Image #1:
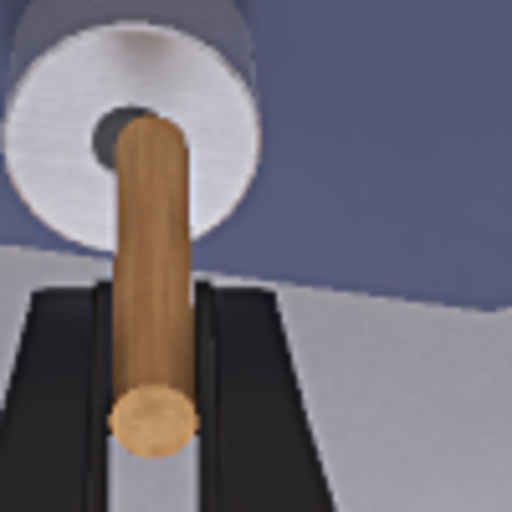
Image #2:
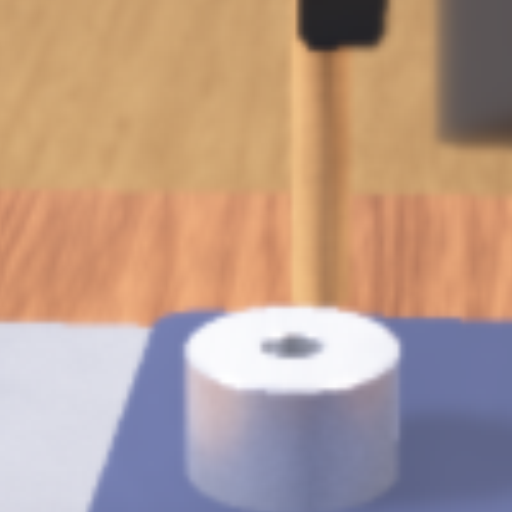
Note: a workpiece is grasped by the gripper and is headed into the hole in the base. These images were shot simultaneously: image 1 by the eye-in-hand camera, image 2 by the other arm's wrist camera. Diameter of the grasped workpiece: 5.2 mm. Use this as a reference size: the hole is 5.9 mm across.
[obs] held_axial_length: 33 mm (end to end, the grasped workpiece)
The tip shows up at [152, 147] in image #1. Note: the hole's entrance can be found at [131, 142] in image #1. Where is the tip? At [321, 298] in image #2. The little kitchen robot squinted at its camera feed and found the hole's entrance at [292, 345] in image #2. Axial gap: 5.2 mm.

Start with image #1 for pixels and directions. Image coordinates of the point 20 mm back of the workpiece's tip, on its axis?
[153, 299]

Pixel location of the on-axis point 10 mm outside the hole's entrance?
[130, 211]

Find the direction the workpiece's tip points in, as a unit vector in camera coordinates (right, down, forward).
[0.00, -0.35, 0.94]

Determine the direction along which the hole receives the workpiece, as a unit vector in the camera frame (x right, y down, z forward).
[0.00, -0.34, 0.94]

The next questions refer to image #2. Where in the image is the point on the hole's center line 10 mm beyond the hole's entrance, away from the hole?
[293, 242]

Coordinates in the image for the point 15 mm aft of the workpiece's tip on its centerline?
[321, 139]

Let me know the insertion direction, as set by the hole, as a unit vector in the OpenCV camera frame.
[0.06, 0.91, 0.42]

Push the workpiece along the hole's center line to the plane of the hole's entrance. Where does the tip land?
[320, 351]

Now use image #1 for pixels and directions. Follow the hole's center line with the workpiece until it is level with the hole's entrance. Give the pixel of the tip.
[152, 113]

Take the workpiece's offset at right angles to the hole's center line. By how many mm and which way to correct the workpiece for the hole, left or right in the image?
2 mm left

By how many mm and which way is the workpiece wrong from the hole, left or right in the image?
2 mm right

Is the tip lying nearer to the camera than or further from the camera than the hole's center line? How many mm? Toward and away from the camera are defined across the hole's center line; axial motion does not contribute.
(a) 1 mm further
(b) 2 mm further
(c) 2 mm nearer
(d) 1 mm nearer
c
